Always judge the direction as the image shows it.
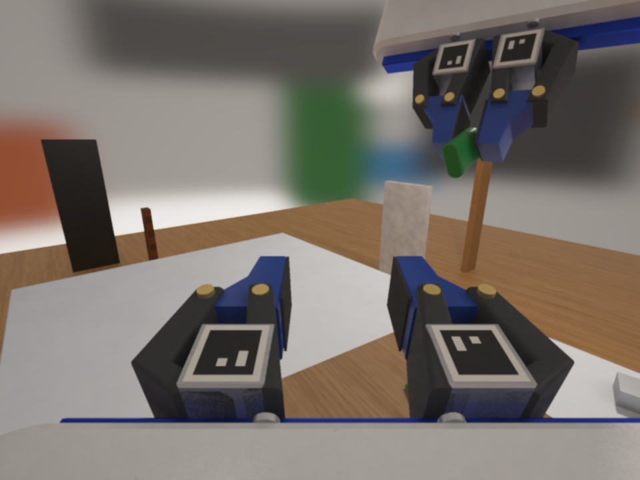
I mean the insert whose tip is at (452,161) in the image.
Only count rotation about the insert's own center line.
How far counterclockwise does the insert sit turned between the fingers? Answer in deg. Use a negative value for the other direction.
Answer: 18
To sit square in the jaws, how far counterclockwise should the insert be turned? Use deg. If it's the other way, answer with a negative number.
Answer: -18
